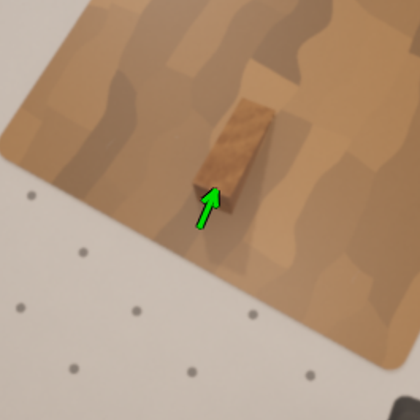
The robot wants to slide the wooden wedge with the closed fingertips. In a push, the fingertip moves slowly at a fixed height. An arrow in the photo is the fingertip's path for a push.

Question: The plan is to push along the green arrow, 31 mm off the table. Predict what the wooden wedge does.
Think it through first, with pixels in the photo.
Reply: The push goes from [200, 226] to [215, 191].
In the photo, it goes mostly up.
The center of mass is at [229, 164]. Projected to the push's height, it's at [229, 157].
The push's line passes through the center of mass.
Pushing up, through the center of mass, slides it with almost no turn.
Answer: It slides along with almost no turn.
